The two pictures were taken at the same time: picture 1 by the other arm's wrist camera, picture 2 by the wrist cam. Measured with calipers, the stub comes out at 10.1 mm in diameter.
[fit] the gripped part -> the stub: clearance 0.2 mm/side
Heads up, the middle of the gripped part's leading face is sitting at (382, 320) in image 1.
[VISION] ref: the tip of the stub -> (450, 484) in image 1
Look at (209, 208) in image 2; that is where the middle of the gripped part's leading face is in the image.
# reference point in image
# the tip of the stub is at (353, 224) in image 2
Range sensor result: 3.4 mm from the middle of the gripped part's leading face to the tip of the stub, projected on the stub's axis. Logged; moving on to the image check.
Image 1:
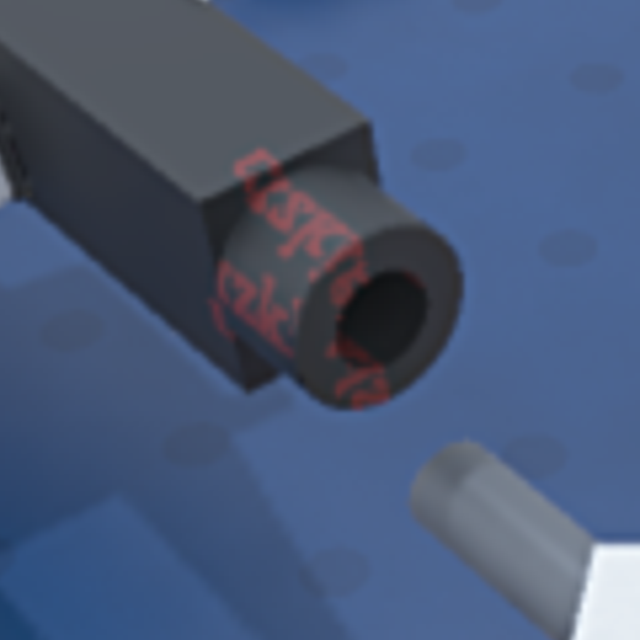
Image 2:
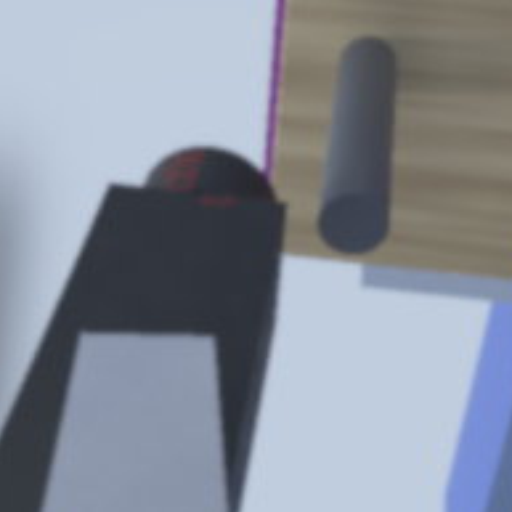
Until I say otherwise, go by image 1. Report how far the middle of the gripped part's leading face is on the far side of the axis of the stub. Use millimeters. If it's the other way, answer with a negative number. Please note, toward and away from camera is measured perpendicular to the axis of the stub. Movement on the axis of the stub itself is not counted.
-18.3
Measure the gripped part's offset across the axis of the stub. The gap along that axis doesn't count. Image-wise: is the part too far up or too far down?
Too far up
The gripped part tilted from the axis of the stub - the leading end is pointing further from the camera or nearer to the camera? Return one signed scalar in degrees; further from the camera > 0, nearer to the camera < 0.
1
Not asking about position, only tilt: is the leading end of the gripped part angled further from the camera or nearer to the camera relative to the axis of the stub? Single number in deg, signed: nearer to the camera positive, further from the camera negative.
-1
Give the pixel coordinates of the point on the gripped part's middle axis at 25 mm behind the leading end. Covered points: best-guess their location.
(228, 197)
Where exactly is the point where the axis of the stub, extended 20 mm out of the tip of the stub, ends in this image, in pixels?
(335, 386)
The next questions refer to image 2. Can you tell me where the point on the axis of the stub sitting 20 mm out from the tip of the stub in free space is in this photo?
(345, 310)
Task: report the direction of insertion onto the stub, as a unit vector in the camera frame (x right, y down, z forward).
[0.14, -0.66, 0.74]
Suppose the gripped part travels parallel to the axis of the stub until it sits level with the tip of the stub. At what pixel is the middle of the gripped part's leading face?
(212, 195)
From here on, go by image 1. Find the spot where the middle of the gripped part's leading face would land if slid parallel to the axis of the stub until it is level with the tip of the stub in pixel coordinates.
(404, 338)
